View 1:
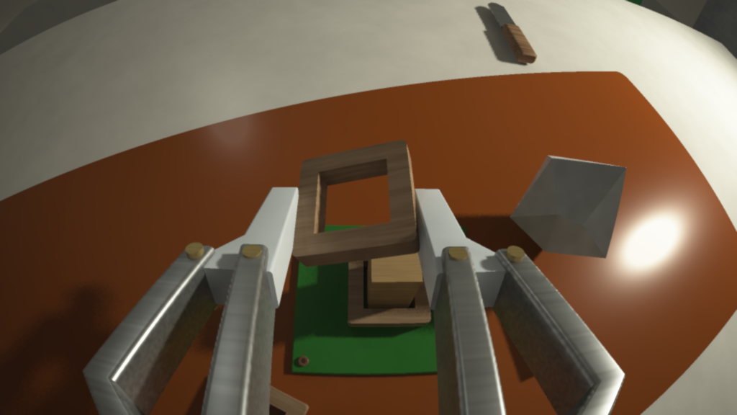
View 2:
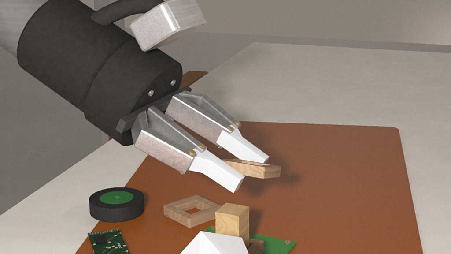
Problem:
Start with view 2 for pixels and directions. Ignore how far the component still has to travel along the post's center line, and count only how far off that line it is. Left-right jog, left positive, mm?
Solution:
12.4 mm
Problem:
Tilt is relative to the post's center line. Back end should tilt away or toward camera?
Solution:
toward
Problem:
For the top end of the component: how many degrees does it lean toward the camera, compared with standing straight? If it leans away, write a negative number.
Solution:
-16°
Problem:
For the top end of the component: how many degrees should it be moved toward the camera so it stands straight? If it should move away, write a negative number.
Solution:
+16°
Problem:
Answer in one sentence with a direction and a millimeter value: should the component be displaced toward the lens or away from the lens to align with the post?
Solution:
It should be displaced 10.3 mm toward the lens.
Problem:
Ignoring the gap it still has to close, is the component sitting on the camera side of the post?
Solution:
No
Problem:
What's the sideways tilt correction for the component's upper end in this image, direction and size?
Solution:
Left, 8°
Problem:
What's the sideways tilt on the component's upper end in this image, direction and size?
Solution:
Right, 8°
